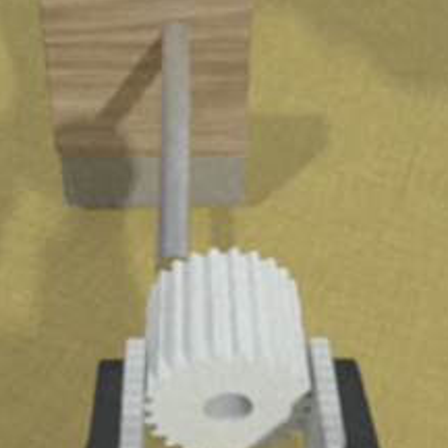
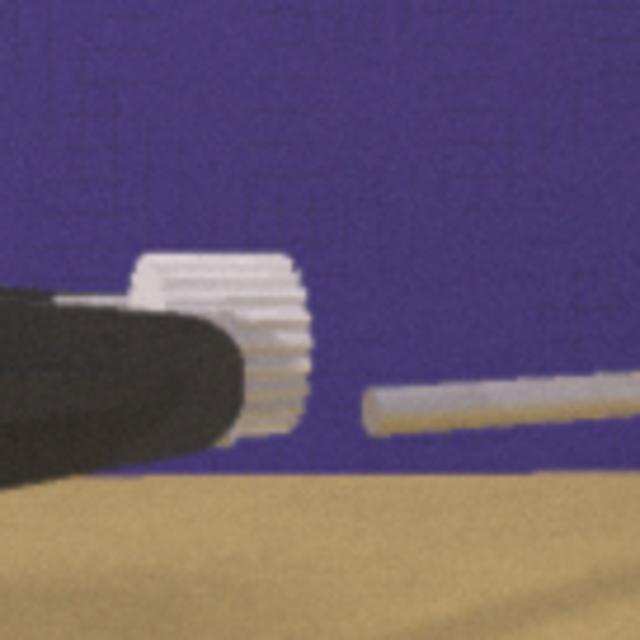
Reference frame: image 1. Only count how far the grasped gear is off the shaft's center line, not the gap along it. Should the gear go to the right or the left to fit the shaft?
It should go to the left.

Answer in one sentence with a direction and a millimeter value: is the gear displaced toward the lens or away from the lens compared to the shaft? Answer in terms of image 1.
It is displaced 10 mm toward the lens.

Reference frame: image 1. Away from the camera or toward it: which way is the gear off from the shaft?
toward
